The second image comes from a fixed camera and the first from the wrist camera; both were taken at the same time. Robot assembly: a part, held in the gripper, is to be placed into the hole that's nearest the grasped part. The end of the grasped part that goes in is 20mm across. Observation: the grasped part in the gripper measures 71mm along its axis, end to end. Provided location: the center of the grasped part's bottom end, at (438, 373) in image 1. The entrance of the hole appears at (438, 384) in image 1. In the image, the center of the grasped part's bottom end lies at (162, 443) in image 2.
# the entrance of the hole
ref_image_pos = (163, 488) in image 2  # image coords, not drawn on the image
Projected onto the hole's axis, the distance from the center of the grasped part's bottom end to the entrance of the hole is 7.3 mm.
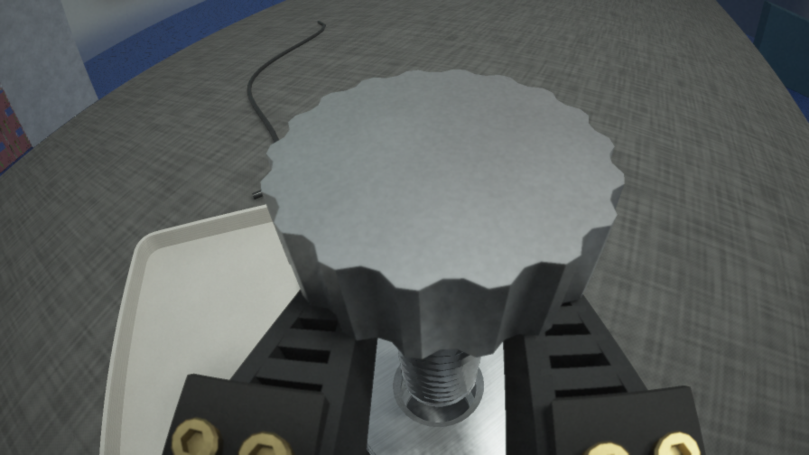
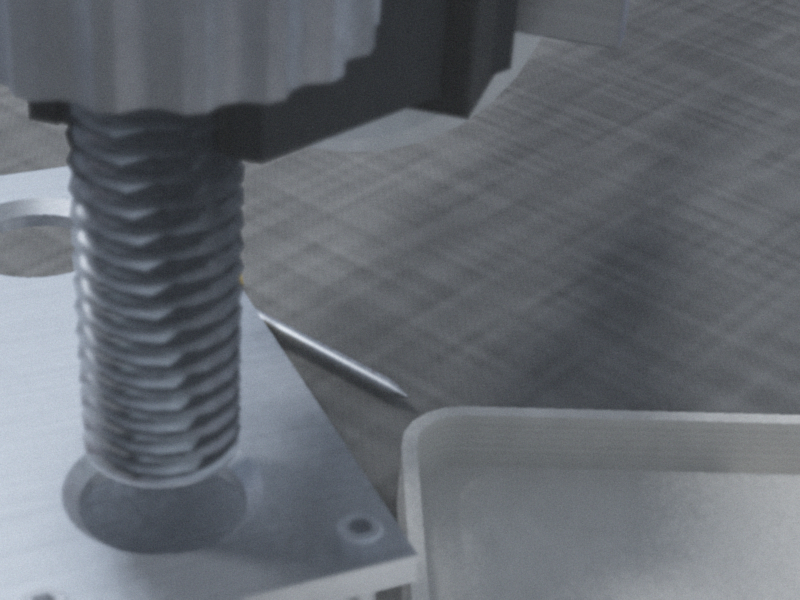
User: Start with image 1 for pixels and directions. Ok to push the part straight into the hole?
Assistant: Yes. It's lined up and straight, so guide it straight in.
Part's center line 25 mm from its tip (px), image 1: (440, 325)
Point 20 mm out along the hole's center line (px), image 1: (439, 351)
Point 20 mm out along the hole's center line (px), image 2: (160, 359)
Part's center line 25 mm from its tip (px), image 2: (158, 271)
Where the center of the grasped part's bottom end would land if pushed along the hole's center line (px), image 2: (163, 488)
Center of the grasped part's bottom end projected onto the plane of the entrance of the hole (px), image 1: (438, 384)
